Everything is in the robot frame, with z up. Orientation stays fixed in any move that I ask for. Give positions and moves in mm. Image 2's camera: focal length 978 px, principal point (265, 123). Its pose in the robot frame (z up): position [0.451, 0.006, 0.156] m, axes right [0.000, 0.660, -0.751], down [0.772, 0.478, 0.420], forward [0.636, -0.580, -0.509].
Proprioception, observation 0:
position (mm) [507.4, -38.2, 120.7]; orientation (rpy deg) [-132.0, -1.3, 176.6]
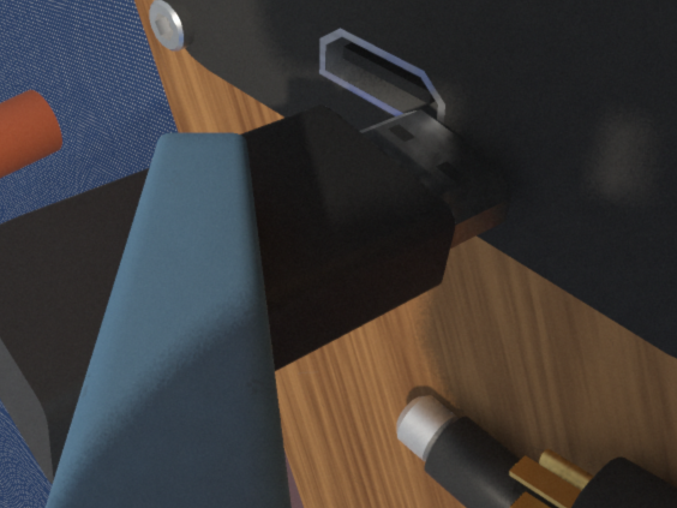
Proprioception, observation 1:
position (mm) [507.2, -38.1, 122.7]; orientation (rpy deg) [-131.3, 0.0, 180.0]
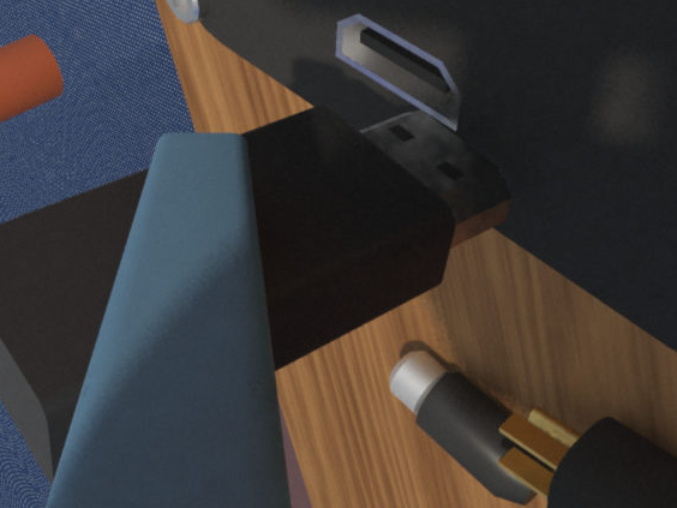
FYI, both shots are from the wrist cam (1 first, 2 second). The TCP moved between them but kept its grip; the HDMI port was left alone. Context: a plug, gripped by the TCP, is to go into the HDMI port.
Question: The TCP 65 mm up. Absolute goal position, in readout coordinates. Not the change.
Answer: [507.2, -38.1, 187.7]
